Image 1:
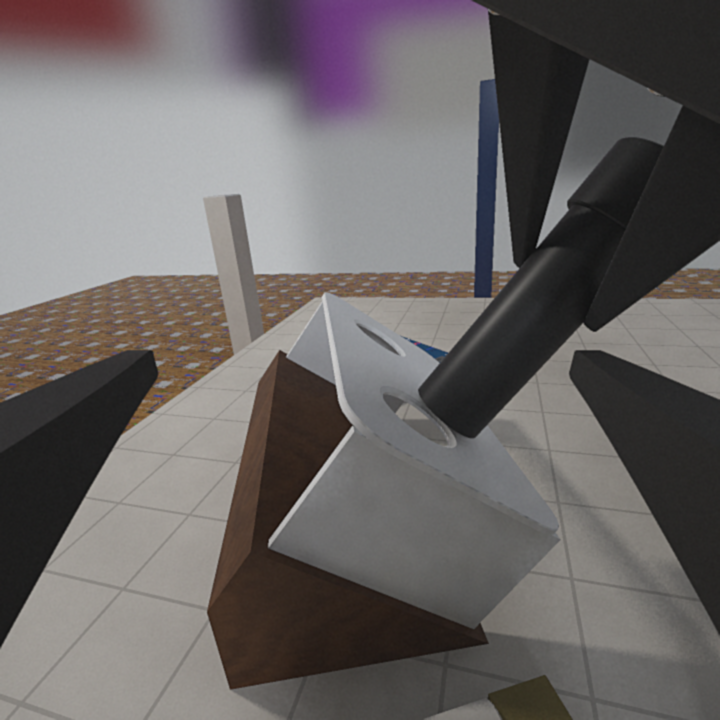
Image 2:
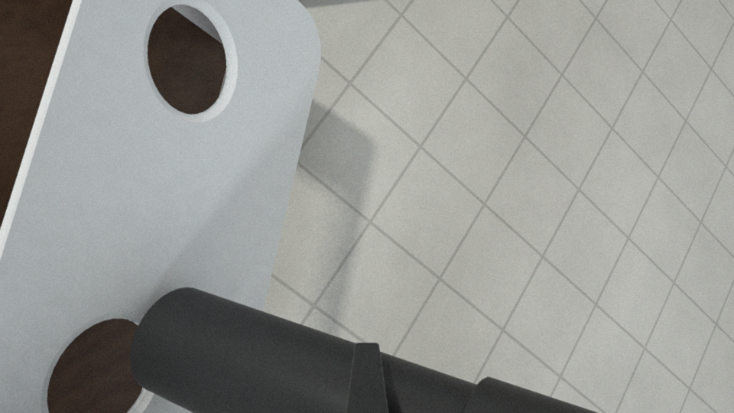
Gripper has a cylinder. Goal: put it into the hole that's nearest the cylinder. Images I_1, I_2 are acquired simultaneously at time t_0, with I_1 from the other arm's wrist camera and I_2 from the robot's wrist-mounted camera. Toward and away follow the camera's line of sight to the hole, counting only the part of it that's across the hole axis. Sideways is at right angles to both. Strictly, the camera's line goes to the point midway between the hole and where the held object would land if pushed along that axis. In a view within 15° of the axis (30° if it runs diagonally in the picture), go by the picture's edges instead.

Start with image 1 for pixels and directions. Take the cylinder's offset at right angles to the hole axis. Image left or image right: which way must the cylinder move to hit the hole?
Image left
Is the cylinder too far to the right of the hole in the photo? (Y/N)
Y
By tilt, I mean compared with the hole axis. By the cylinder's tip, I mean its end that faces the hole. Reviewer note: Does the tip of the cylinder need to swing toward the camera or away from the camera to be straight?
The tip needs to swing 3° toward the camera.
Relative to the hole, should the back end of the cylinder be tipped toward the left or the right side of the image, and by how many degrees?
Toward the left side, 3 degrees
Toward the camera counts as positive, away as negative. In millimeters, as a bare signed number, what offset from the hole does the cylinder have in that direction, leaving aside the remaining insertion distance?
-16.1
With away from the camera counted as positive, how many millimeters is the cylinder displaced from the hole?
16.1 mm
